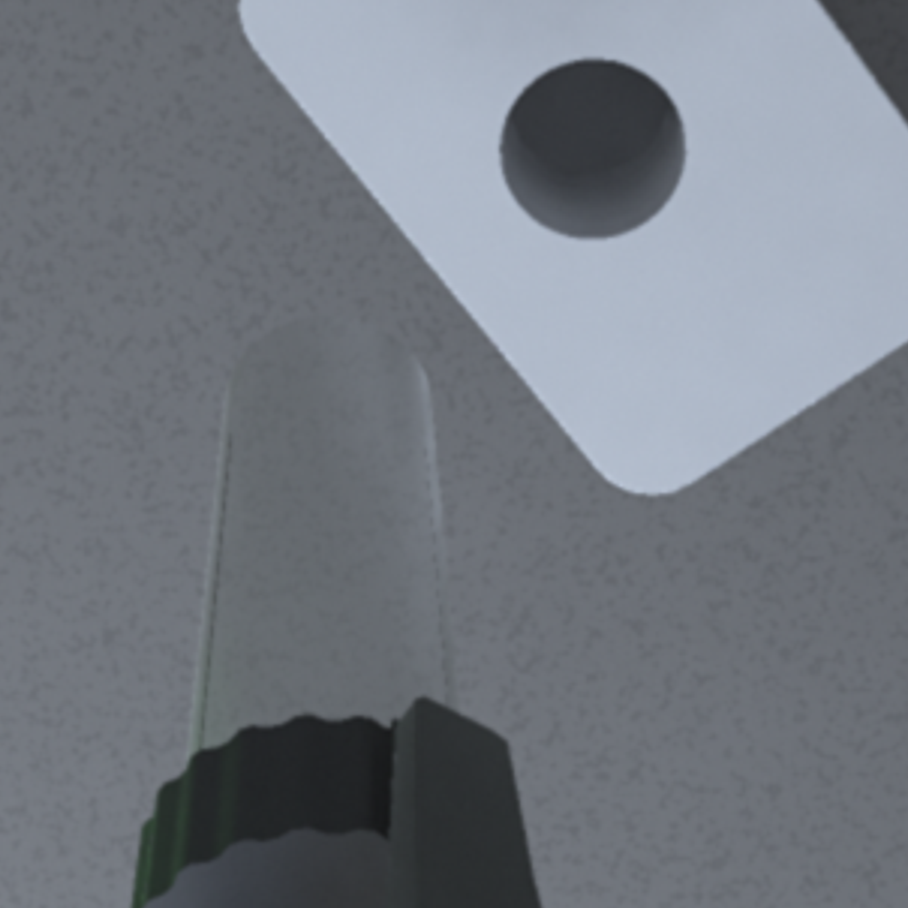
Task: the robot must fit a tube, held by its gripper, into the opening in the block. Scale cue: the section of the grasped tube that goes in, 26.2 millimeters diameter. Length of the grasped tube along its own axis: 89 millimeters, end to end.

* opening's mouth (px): (592, 150)
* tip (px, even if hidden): (328, 402)
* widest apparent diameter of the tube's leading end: 185 px
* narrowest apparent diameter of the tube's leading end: 157 px
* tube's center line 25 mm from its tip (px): (327, 517)
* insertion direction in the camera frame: [0.09, -0.33, 0.94]
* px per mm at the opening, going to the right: 6.8
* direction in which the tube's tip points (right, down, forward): [-0.03, -0.48, 0.87]
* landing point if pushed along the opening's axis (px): (366, 286)
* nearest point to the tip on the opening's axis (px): (600, 243)

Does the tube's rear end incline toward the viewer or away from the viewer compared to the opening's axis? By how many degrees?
away, 9°

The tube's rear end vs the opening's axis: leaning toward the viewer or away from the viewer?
away

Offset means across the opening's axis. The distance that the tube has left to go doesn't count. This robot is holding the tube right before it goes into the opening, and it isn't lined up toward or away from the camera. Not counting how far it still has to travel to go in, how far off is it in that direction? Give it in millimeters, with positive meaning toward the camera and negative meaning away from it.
-26 mm

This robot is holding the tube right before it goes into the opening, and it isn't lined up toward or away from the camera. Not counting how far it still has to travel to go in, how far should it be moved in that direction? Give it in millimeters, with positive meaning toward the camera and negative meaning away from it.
+26 mm

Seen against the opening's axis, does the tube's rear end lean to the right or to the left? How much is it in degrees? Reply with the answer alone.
right, 8°

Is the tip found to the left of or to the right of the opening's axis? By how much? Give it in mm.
left, 30 mm
